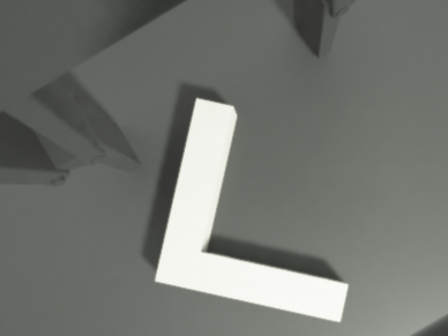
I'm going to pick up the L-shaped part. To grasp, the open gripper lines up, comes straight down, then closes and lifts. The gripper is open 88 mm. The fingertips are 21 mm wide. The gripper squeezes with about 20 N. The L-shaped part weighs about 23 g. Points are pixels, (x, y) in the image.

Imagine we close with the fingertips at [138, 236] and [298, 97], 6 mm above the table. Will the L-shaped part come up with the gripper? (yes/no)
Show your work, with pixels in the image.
Way in: clear.
The fingers overlap it by 6 mm from their tips.
Width at the pads: 54 mm
Once gripped, the pads press on it head-on.
Weight: about 23 g
Center of mass: [230, 235], 26 mm horizontally from the middle of where it's gripped
The pads can hold that.
Answer: yes
